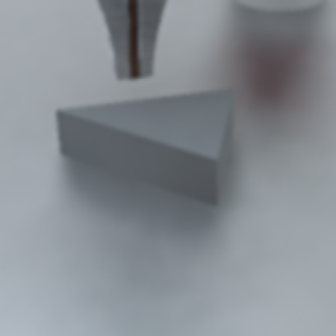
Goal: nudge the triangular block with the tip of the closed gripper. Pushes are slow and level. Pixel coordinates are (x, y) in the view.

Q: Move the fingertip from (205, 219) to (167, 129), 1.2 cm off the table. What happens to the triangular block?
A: It slides, and turns counterclockwise by about 40° (seen from above).
